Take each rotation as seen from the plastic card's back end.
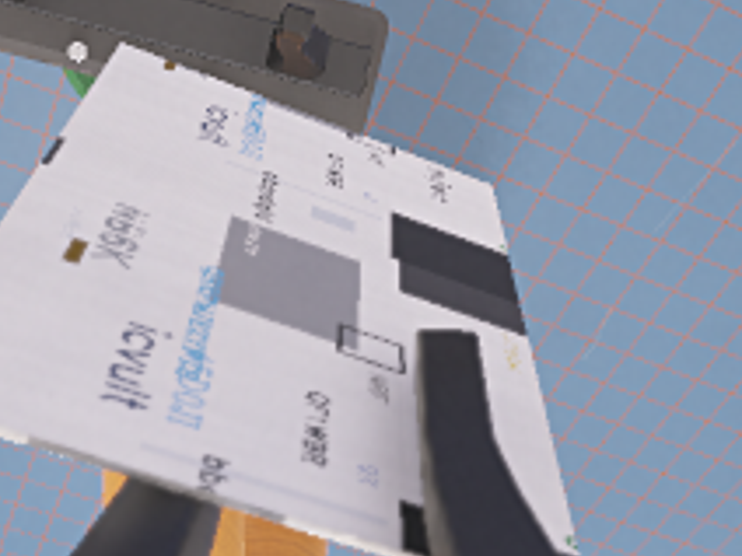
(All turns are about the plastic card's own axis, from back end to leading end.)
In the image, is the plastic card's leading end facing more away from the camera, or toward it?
Away
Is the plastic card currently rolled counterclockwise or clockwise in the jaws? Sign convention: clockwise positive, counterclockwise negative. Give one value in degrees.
22
